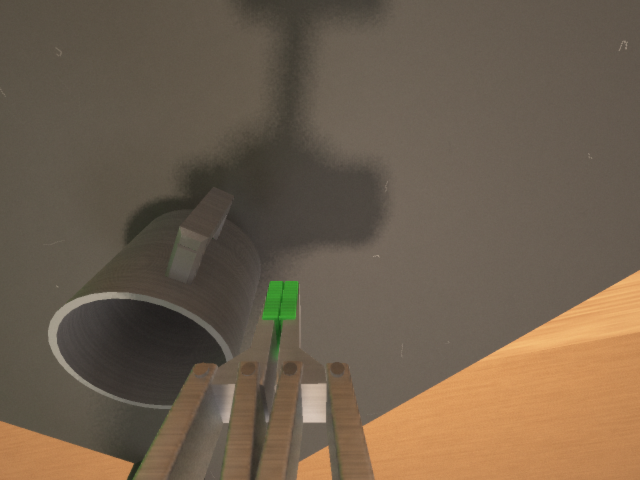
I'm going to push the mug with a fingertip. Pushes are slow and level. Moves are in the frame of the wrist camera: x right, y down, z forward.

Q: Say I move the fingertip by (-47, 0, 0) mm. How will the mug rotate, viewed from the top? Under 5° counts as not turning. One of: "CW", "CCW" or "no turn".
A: CCW
